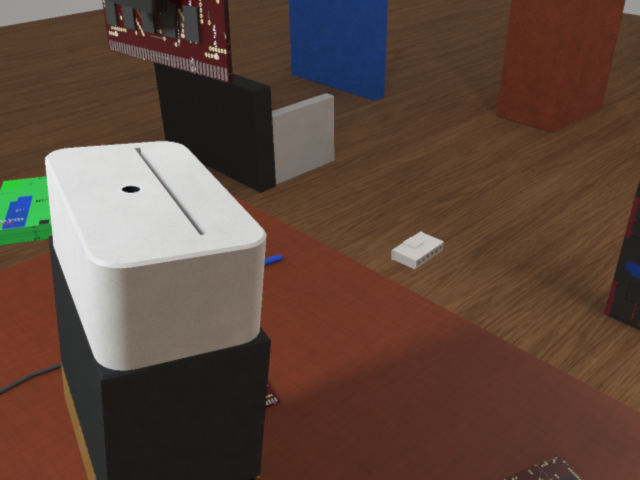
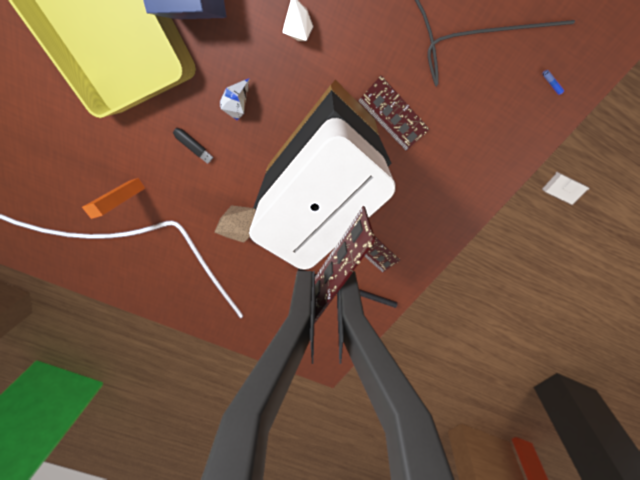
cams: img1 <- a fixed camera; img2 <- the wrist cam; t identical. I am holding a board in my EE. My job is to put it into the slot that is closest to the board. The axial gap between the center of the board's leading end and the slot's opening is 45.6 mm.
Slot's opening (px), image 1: (166, 185)
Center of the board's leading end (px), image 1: (163, 64)
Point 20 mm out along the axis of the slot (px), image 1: (166, 134)
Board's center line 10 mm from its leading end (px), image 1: (160, 33)
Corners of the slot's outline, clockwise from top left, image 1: (134, 148), (141, 148), (207, 233), (199, 234)
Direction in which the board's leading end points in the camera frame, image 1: [0.01, 0.91, 0.42]
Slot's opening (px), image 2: (329, 217)
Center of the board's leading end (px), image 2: (326, 262)
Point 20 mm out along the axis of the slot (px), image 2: (330, 235)
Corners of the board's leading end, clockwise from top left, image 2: (360, 207), (363, 209), (297, 307), (295, 306)
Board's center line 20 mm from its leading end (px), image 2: (326, 285)
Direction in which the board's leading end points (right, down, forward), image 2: [-0.01, -0.51, 0.86]
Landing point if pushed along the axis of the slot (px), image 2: (325, 219)
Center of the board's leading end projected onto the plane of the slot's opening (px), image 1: (164, 188)

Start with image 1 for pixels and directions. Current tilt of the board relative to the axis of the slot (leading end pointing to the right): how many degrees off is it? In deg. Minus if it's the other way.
+5

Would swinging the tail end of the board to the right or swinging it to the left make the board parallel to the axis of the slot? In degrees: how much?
5° right

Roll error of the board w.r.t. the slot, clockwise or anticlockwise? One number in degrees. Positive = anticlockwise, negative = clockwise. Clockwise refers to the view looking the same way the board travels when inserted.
+12

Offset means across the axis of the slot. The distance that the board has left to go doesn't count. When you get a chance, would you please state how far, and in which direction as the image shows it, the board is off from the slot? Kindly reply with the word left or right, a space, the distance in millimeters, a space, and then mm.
left 0.7 mm

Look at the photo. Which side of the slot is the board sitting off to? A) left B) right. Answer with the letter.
A

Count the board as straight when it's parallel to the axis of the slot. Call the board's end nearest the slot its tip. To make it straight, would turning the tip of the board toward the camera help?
No

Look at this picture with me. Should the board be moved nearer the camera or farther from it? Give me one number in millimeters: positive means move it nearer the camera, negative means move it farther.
-2.8 mm

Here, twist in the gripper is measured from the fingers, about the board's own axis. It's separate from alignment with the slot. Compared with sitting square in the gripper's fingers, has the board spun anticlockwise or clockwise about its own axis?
Clockwise

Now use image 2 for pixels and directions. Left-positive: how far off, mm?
2.8 mm

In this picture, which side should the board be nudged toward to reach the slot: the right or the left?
It should be nudged toward the right.
